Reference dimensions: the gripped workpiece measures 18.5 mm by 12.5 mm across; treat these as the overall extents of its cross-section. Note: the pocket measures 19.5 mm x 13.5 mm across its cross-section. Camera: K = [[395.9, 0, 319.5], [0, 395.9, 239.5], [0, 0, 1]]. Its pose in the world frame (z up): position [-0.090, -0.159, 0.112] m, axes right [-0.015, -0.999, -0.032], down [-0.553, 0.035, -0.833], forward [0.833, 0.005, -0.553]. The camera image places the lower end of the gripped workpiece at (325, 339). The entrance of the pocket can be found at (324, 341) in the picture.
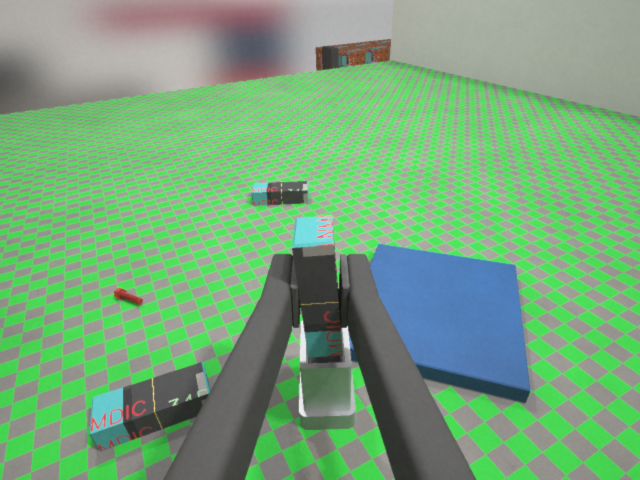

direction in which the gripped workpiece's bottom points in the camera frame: [0.09, 0.86, 0.51]
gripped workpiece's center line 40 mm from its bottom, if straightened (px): (322, 252)

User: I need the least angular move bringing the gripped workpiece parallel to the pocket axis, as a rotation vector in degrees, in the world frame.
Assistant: [3, -3, 0]

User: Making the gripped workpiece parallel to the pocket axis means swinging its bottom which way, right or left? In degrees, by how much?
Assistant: left, 3 degrees

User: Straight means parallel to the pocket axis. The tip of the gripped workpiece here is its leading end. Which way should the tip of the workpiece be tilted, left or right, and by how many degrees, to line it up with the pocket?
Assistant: Left, 3 degrees
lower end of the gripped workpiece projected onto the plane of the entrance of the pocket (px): (326, 355)

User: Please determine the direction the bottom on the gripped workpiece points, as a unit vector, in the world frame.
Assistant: [-0.05, -0.06, -1.00]

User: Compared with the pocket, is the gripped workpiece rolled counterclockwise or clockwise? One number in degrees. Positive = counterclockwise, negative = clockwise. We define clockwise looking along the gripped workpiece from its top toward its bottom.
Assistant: -1
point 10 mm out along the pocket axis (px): (324, 324)

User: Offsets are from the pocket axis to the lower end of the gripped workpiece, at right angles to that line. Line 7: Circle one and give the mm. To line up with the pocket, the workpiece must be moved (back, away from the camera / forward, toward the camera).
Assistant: Back, away from the camera, 7.0 mm

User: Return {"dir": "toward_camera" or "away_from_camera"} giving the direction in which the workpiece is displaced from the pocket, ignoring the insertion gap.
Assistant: {"dir": "toward_camera"}

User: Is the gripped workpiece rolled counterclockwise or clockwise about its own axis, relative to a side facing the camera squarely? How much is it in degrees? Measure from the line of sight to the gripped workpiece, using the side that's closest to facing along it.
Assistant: clockwise, 4 degrees
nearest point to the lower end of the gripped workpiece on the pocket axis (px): (324, 325)

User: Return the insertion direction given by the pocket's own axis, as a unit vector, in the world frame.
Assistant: [0.00, 0.00, -1.00]

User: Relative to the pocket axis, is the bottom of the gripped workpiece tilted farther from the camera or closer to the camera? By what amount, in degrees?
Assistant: closer, 3 degrees

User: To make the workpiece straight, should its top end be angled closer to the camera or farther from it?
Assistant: It should be angled closer to the camera.

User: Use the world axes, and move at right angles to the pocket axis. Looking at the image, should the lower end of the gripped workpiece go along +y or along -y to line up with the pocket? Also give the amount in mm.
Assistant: +y, 0.3 mm
